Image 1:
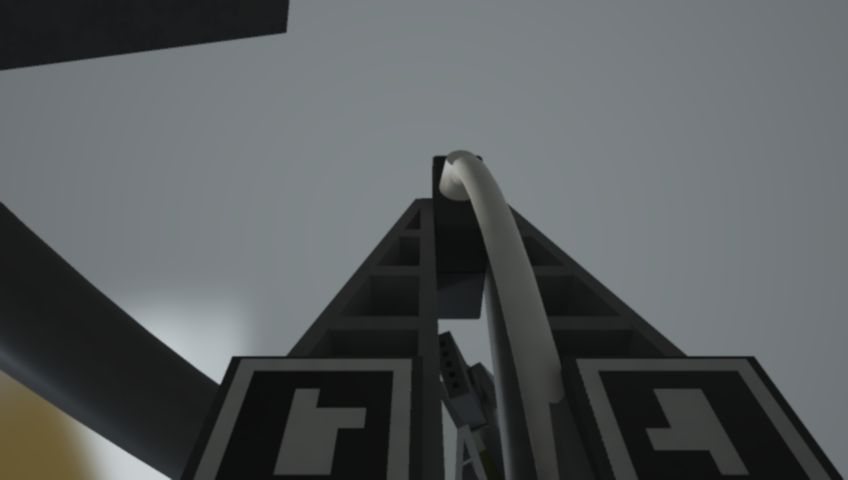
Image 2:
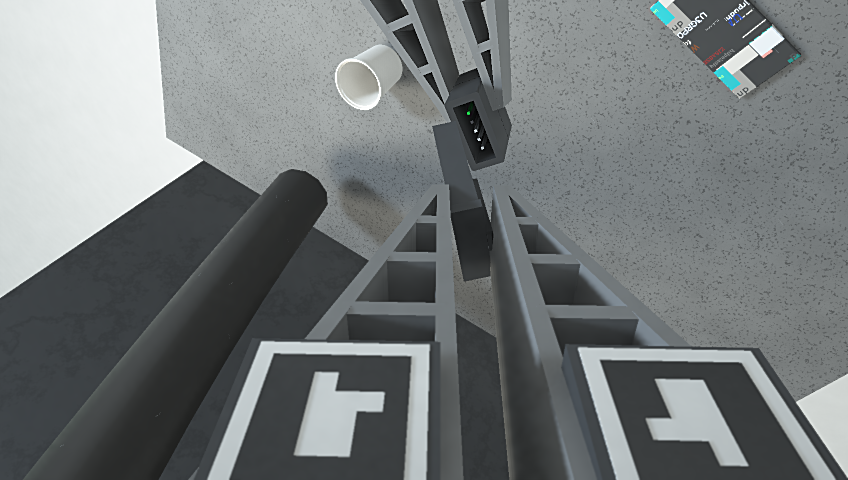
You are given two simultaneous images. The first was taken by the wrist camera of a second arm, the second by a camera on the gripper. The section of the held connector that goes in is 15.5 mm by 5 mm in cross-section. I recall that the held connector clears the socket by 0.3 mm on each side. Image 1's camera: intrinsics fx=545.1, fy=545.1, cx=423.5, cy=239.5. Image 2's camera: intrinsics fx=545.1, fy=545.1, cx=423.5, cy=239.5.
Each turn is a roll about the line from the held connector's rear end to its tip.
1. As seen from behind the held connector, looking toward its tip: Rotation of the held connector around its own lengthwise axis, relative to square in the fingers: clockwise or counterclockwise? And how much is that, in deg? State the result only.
11° counterclockwise
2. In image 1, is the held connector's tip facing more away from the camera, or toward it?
Toward
